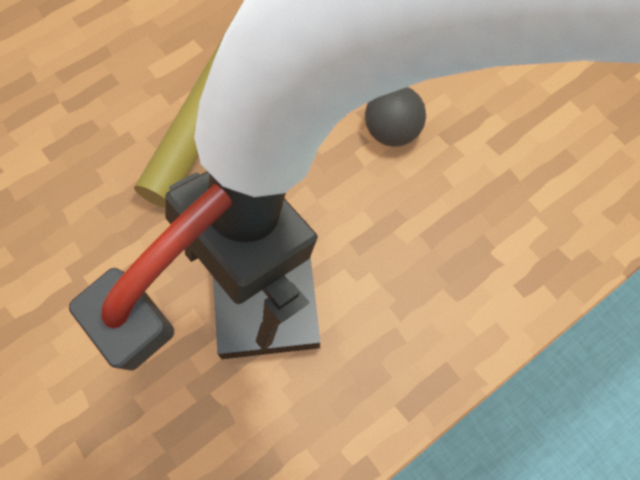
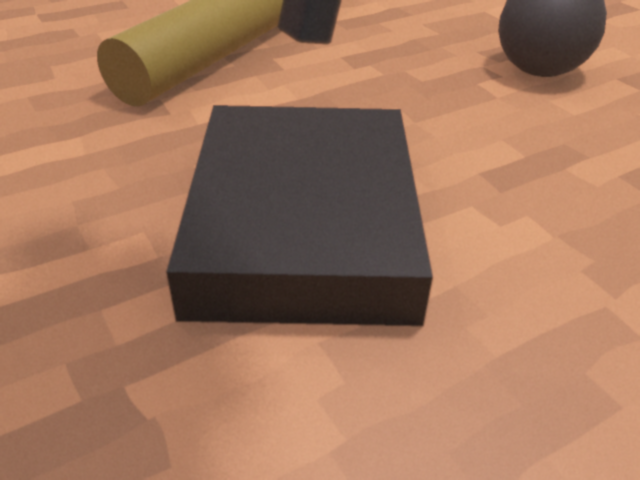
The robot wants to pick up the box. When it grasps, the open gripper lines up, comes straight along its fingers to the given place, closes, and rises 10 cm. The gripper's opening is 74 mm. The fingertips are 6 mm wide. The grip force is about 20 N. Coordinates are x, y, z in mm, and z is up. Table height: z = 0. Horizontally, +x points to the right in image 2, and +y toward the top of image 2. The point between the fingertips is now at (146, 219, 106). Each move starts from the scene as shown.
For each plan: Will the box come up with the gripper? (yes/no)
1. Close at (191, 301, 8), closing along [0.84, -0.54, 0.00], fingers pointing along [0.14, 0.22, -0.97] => no
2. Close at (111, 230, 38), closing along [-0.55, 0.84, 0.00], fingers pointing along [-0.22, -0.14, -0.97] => no
